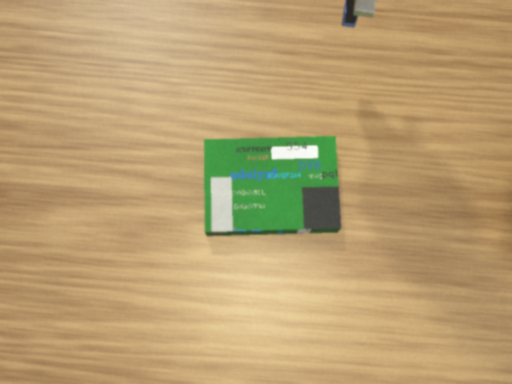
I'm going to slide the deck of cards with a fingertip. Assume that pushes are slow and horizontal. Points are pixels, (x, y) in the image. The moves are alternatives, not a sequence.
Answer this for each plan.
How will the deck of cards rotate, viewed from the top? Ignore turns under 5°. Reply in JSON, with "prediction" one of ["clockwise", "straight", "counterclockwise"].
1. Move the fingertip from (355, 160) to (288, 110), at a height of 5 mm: {"prediction": "counterclockwise"}
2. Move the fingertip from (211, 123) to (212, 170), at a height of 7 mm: {"prediction": "counterclockwise"}
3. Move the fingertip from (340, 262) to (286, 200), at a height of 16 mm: {"prediction": "counterclockwise"}
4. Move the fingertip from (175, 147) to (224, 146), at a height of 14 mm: {"prediction": "clockwise"}
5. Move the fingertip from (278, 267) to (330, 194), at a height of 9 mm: {"prediction": "counterclockwise"}
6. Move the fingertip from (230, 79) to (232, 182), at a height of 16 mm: {"prediction": "counterclockwise"}
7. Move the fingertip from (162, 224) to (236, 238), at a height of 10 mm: {"prediction": "counterclockwise"}
